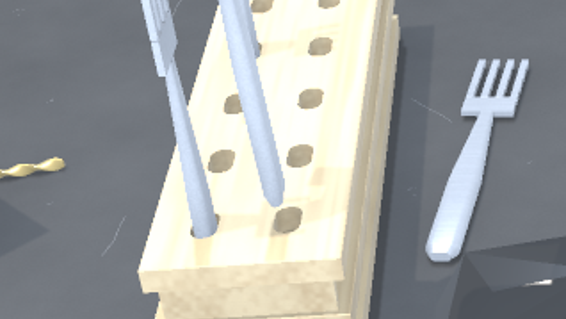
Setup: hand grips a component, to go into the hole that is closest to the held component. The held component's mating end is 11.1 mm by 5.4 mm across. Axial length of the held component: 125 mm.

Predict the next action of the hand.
Tilt the component's upper end 3° to the right and 5° toward the viewer, pivoting on its bottom. Move the component 1.9 mm to the right and 1.1 mm toward the viewer. Then slide it straight in.
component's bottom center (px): [277, 201]
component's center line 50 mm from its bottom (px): [237, 36]
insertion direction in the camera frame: [0.08, 0.80, 0.60]
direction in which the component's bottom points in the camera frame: [0.14, 0.84, 0.53]
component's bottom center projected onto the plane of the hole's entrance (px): [280, 218]
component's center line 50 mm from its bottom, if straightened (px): [246, 41]
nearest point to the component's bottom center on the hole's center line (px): [284, 202]
